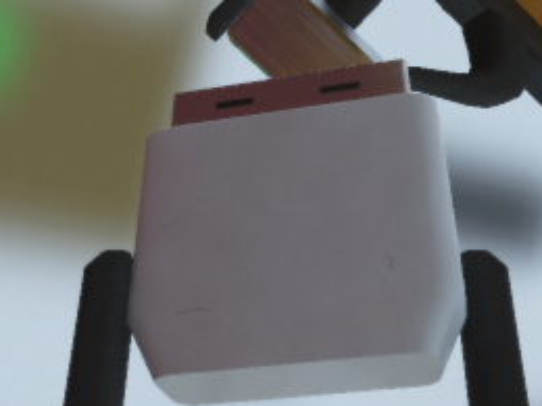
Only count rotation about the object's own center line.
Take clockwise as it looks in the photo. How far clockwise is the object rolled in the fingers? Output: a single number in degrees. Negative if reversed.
-12
